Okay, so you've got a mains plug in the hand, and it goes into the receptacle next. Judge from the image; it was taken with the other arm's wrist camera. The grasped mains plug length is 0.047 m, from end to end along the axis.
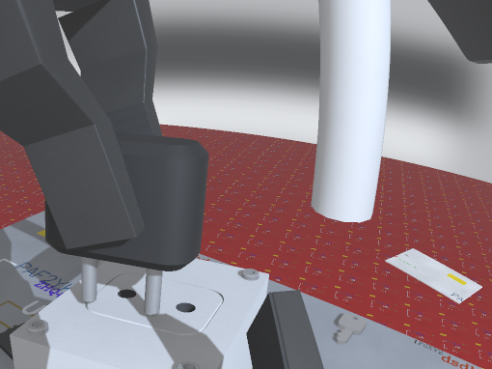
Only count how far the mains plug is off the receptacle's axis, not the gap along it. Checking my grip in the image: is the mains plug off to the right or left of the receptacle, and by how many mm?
Left, 10.4 mm

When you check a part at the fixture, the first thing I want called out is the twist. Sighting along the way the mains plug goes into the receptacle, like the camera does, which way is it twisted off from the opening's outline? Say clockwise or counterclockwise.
counterclockwise

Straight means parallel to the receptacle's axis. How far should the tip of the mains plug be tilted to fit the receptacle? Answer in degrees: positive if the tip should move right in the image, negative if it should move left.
+2°

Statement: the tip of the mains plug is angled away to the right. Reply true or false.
false

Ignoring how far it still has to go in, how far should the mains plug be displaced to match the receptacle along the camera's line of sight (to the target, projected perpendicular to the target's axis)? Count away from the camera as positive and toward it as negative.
+7.0 mm

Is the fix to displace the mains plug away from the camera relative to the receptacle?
Yes

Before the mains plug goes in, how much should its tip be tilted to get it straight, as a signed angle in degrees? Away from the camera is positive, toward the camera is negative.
+3°

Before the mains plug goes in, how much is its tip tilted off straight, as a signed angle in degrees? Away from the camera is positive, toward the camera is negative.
-3°

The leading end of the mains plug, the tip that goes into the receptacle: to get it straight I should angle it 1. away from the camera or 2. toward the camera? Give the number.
1
